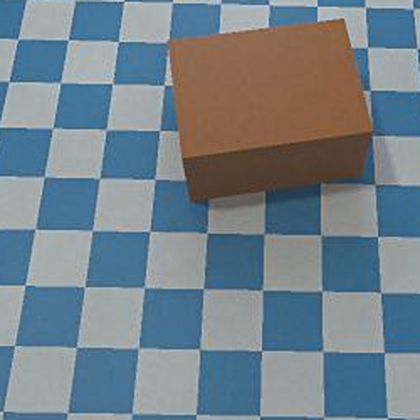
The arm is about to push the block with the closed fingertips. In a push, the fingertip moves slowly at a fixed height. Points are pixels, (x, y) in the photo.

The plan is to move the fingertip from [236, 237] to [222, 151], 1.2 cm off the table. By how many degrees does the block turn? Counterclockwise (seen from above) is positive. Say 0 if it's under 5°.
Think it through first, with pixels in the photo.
In the photo, it goes mostly up.
The center of mass is at [266, 110]. Projected to the push's height, it's at [266, 121].
The push's line passes left of the center of mass.
Pushing up, left of the center of mass, turns it clockwise.
Answer: -24
